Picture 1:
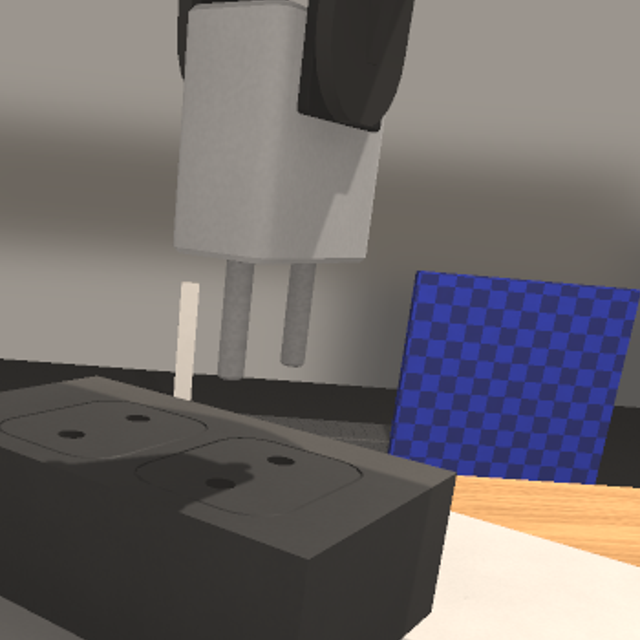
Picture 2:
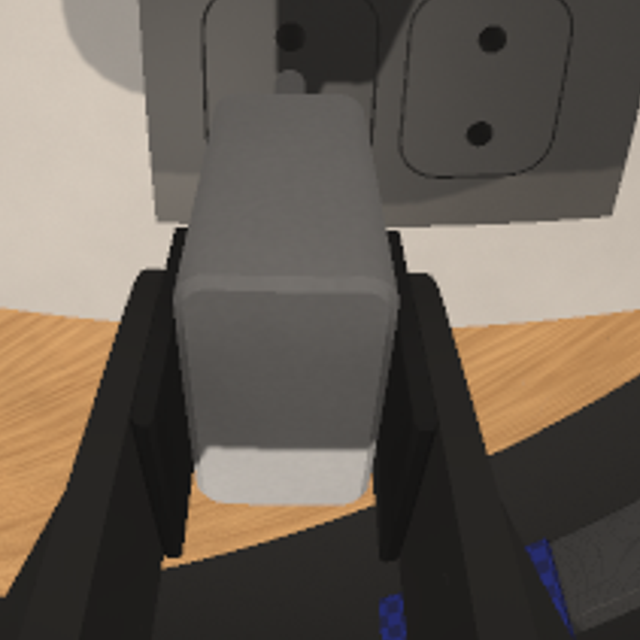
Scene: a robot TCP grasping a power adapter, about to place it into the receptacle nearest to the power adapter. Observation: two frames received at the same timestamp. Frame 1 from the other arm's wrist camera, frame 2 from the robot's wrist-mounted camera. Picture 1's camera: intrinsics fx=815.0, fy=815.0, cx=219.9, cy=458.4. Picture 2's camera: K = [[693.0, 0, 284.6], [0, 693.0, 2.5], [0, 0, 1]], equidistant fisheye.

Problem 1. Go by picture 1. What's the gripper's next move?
It's lined up and straight, so slide it straight in.
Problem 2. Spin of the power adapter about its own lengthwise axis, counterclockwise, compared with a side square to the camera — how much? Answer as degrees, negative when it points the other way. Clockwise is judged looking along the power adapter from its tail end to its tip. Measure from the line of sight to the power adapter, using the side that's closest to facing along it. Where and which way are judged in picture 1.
-32
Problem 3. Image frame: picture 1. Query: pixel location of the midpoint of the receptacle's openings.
(252, 471)
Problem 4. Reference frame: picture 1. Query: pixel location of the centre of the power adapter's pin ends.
(262, 371)
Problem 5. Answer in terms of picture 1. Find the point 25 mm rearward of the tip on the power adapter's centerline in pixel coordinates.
(278, 218)
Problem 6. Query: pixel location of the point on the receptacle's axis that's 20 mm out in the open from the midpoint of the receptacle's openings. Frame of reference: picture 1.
(263, 360)
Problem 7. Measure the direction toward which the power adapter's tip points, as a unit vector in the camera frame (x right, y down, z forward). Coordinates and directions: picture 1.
[-0.09, 0.95, 0.30]
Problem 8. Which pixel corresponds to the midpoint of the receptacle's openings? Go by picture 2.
(289, 87)
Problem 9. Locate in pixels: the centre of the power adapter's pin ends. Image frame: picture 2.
(288, 138)
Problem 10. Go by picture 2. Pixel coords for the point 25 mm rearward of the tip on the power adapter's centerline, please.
(287, 238)
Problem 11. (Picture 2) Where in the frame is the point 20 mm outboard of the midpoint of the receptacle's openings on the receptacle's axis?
(288, 144)
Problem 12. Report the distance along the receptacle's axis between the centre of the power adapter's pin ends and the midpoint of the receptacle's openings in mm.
18 mm
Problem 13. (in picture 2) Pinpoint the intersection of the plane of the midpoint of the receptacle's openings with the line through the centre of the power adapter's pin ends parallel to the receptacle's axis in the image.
(289, 87)
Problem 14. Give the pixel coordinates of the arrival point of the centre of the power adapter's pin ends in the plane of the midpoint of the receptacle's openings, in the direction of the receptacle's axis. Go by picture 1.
(252, 471)
